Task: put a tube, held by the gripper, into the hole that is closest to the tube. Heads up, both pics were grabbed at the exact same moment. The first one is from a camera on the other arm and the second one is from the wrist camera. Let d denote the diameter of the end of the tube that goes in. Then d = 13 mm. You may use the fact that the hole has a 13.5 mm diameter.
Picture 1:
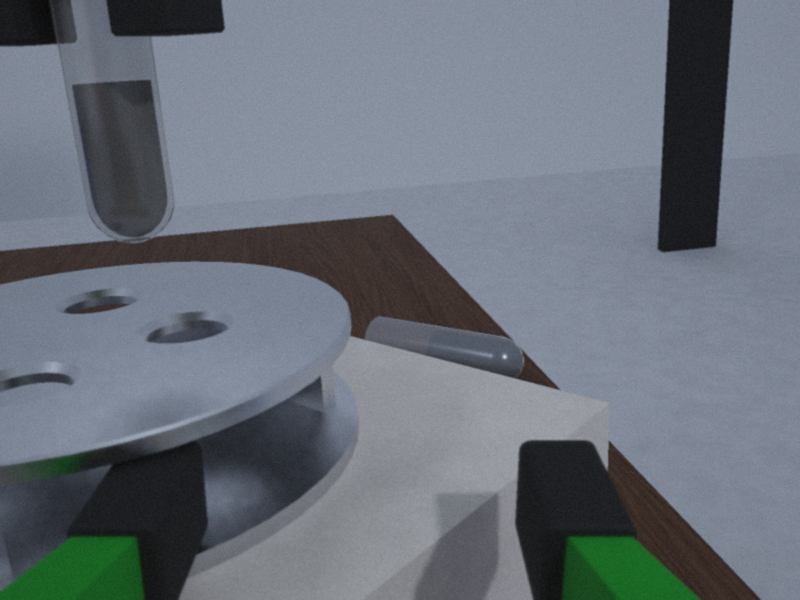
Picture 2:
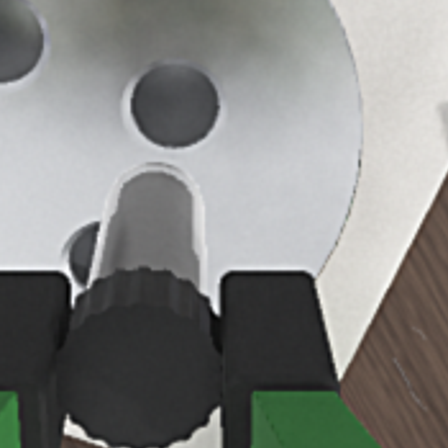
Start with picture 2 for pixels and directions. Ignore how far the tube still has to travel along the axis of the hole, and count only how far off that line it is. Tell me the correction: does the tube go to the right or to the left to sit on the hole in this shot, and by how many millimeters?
To the right, 1.7 millimeters
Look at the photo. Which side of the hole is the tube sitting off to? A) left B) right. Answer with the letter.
A
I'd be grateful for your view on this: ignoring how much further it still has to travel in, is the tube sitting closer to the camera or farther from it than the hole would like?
farther
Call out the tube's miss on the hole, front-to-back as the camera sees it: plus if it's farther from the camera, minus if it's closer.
+6.4 mm
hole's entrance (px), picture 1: (186, 326)
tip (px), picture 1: (137, 241)
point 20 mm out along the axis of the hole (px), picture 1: (169, 209)
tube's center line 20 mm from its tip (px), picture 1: (116, 109)
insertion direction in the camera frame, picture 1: [0.05, 0.95, 0.30]
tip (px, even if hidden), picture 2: (156, 192)
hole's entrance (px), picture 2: (174, 109)
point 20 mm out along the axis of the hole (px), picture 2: (171, 159)
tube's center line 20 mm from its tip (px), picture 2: (149, 262)
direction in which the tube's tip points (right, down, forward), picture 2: [0.00, -0.31, 0.95]
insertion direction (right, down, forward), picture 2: [0.00, -0.31, 0.95]
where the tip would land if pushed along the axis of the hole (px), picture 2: (160, 148)
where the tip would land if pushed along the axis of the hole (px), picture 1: (153, 338)
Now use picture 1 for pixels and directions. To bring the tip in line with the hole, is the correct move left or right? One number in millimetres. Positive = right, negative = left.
5.5
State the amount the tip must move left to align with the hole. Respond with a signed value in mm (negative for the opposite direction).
-5.5
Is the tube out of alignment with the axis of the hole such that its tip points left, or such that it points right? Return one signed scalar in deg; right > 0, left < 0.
0
